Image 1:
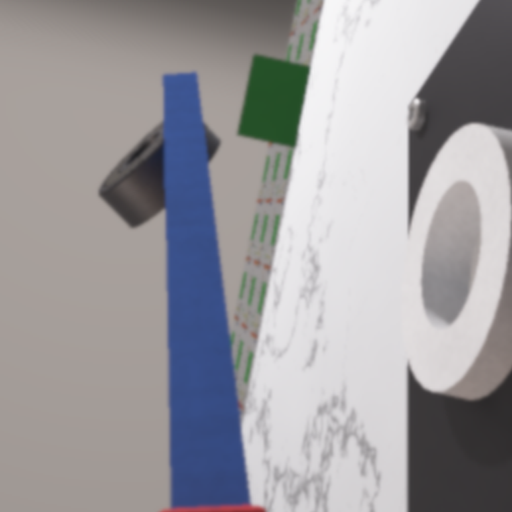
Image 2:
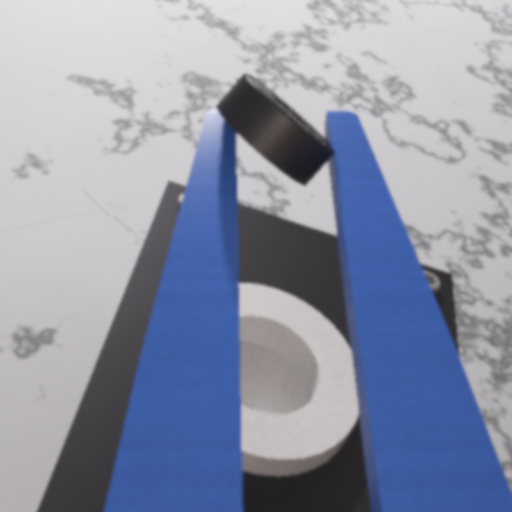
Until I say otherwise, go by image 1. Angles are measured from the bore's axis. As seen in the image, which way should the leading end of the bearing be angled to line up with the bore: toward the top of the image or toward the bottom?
top
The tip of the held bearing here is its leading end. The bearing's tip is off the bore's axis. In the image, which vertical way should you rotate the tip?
Up
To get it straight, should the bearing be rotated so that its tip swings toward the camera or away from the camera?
Toward the camera
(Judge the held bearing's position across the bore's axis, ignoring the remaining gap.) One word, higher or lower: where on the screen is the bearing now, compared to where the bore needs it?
higher
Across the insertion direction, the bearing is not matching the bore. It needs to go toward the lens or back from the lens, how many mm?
Toward the lens, 13.4 mm.
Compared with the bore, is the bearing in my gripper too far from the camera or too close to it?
It's too far from the camera.
